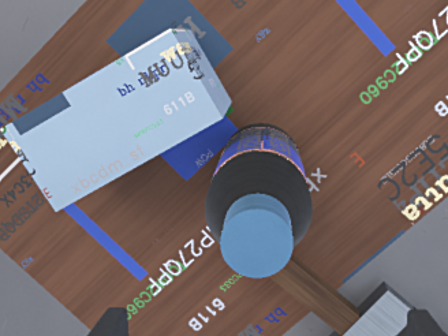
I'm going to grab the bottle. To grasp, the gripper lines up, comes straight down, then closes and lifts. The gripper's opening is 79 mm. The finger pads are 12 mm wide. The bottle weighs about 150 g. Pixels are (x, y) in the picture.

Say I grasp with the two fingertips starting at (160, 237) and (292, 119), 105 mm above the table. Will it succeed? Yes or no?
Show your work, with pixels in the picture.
Way in: clear.
The fingers overlap it by 5 mm from their tips.
They meet a corner or a slope.
That's too steep for friction to hold.
Answer: No
